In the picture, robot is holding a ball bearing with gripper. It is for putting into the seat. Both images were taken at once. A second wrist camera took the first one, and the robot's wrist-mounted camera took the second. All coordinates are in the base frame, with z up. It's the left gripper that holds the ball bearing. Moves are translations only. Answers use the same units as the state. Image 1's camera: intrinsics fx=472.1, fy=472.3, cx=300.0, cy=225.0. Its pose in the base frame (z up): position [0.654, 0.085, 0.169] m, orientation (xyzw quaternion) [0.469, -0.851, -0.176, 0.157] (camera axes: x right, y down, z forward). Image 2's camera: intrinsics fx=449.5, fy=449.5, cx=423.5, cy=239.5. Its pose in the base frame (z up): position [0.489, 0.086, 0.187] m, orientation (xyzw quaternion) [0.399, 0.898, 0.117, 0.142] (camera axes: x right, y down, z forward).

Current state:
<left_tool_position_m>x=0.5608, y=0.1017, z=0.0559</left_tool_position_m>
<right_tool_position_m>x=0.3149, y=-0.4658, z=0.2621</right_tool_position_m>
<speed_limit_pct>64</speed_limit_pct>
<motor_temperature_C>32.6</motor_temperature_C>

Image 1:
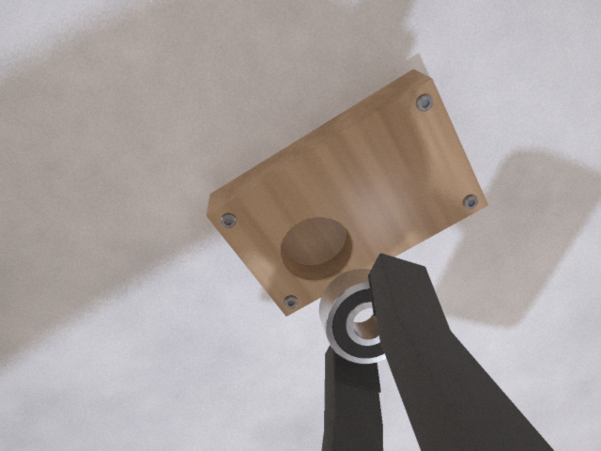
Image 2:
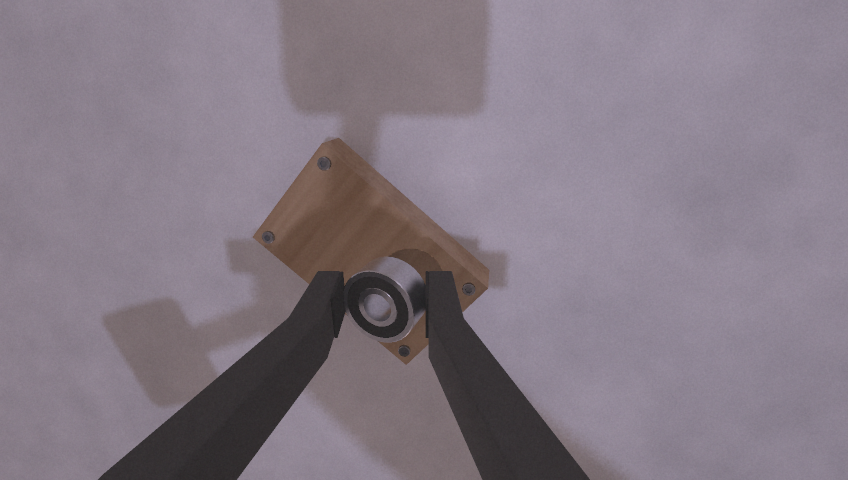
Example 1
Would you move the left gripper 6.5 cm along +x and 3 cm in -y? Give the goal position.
x=0.6258, y=0.0717, z=0.0559

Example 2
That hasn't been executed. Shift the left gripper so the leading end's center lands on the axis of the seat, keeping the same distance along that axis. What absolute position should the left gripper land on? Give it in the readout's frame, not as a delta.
x=0.5680, y=0.1082, z=0.0559
